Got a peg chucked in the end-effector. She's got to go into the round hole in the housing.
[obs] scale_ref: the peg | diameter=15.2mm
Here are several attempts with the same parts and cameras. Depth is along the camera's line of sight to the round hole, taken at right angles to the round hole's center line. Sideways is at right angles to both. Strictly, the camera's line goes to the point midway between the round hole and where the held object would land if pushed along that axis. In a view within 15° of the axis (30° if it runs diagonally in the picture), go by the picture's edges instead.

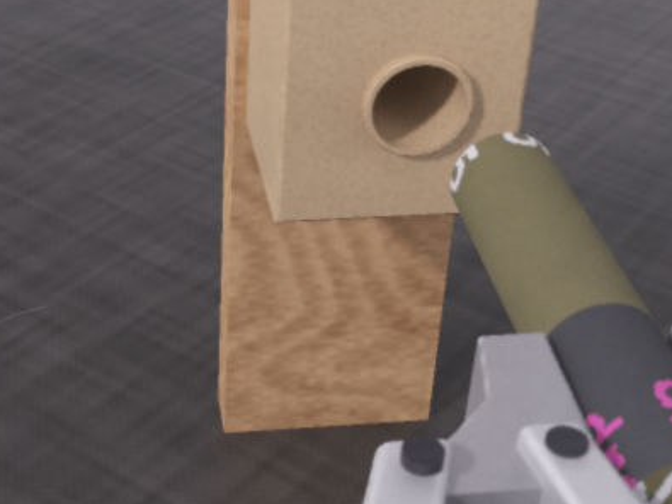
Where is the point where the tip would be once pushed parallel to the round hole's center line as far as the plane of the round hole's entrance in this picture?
(453, 92)

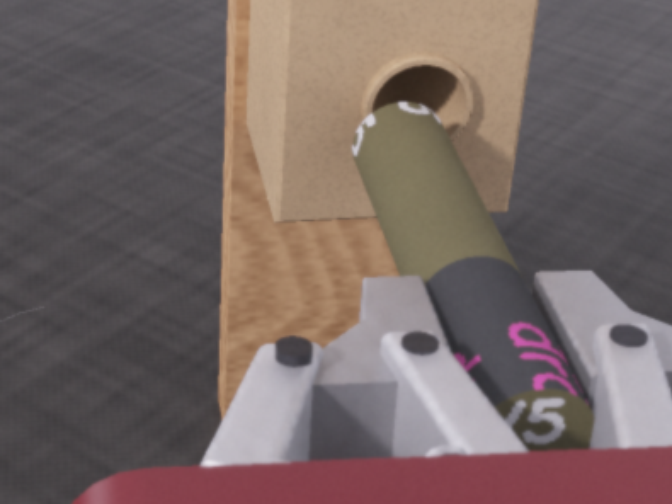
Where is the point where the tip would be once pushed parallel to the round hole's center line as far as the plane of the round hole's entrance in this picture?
(392, 131)

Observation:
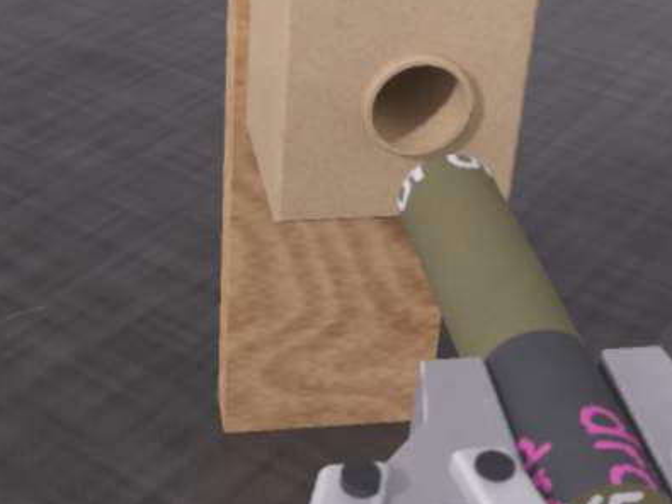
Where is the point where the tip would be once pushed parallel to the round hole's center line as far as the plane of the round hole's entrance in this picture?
(417, 136)

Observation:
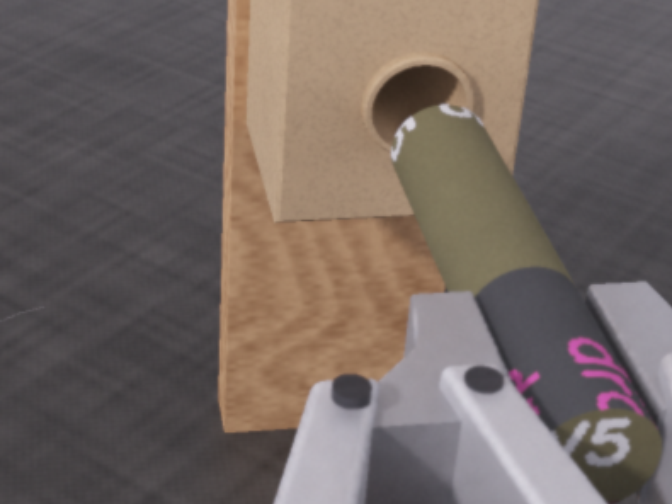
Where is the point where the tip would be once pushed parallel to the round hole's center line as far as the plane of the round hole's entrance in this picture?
(419, 108)

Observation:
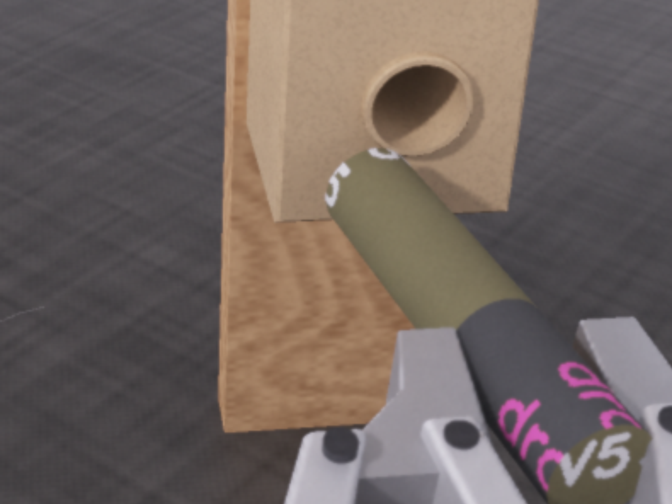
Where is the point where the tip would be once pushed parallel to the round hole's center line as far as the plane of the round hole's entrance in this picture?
(363, 175)

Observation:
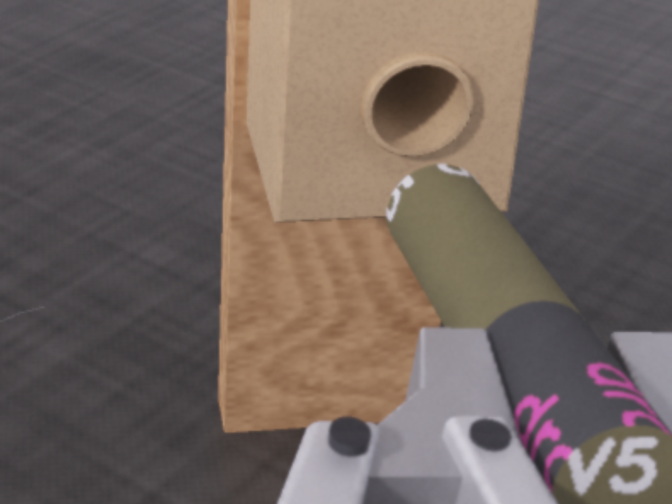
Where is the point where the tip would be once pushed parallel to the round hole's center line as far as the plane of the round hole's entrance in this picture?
(401, 137)

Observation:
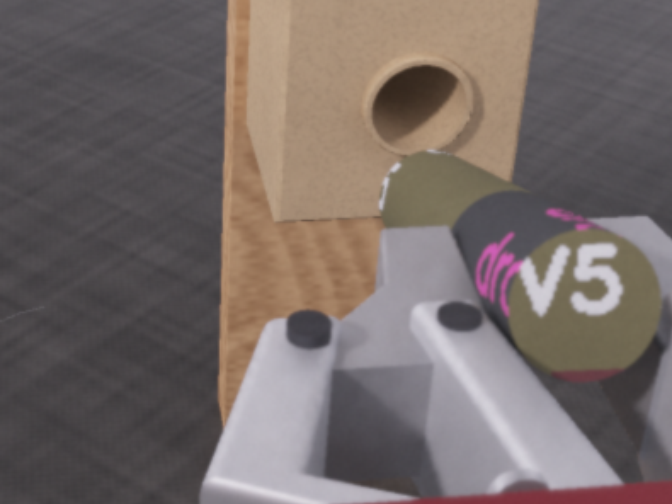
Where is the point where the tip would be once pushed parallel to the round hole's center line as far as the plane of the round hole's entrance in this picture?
(390, 116)

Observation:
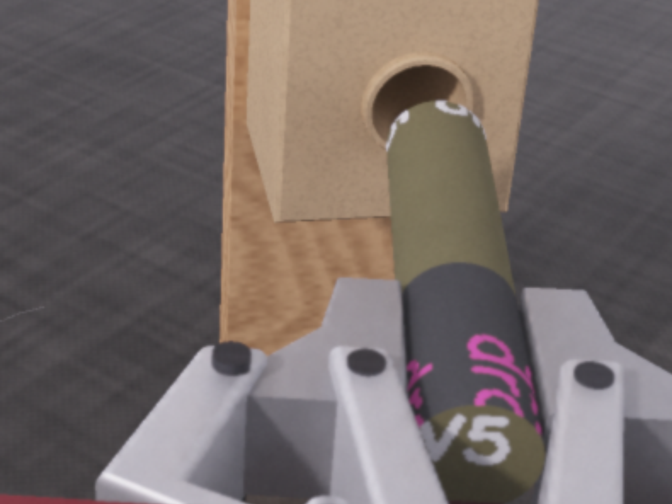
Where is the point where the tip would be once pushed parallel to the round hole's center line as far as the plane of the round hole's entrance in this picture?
(414, 101)
